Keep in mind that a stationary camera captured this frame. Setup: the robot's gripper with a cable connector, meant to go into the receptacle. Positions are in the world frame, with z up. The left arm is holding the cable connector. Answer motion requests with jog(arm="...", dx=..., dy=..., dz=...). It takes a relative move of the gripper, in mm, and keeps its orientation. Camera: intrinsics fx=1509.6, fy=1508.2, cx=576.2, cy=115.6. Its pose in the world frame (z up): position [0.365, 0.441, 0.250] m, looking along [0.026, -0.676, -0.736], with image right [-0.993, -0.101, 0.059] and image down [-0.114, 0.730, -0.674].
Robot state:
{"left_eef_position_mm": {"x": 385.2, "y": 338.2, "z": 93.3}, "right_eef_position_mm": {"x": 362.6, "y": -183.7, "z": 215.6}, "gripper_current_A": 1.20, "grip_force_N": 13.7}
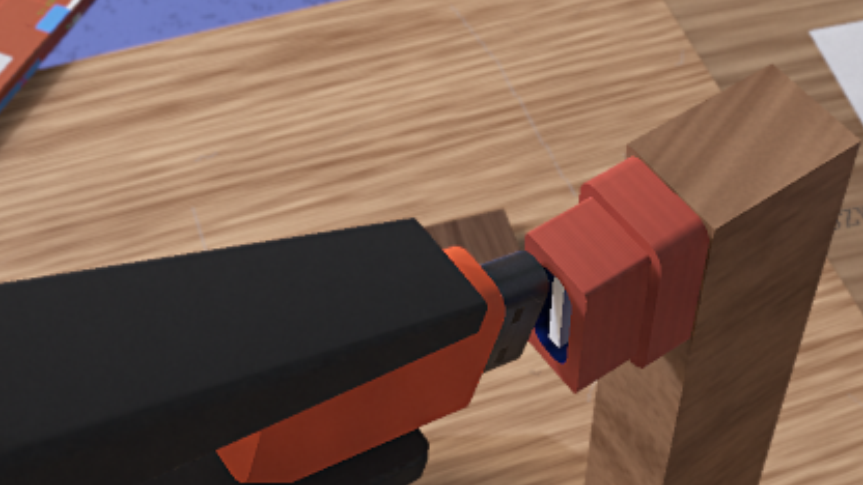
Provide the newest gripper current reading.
1.20 A

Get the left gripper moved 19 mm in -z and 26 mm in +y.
jog(arm="left", dx=0.0, dy=26.0, dz=-19.0)

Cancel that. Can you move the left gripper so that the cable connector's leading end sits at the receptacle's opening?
jog(arm="left", dx=-4.3, dy=-1.1, dz=-3.0)
